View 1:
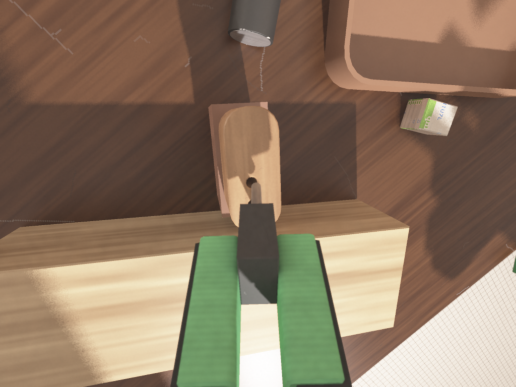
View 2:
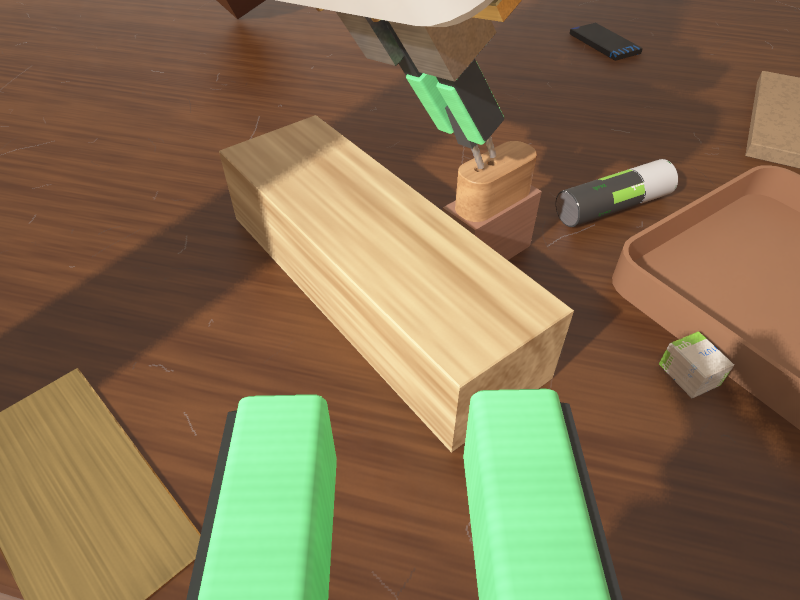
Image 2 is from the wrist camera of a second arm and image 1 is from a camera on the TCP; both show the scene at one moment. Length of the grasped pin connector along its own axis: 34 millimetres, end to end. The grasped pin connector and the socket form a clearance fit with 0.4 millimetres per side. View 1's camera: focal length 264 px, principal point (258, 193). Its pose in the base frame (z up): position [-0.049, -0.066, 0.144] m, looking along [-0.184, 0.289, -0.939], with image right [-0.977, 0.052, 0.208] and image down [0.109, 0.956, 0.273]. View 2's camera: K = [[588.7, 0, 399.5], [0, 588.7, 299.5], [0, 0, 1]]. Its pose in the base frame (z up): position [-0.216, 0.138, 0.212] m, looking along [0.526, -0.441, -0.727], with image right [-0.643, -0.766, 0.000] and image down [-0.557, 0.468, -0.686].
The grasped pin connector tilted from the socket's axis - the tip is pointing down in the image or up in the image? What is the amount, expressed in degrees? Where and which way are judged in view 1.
up, 18.4°
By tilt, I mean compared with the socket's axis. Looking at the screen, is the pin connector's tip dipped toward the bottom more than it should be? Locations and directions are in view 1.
No
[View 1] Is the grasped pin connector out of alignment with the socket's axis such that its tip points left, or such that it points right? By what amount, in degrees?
right, 10.3°
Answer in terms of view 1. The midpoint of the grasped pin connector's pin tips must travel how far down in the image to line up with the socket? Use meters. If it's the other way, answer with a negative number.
-0.0001
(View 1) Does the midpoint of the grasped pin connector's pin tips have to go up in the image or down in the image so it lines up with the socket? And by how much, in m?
up, 0.0001 m
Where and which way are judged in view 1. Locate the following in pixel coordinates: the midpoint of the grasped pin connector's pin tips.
(256, 196)
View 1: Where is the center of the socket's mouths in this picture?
(252, 194)
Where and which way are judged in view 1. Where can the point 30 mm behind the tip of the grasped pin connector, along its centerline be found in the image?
(258, 268)
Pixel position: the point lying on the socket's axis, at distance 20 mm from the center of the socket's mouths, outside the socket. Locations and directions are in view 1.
(266, 214)
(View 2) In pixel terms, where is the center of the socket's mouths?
(485, 165)
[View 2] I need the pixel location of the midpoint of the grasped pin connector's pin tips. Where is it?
(487, 161)
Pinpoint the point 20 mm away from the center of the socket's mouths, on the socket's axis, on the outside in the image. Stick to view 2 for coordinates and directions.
(490, 126)
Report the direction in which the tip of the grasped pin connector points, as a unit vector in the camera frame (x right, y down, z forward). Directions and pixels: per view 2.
[0.36, 0.61, 0.71]
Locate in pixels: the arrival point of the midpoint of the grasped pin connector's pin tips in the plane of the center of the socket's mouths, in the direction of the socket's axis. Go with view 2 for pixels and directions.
(486, 166)
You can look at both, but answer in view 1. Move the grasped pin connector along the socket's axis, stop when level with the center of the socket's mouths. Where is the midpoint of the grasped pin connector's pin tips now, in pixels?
(254, 194)
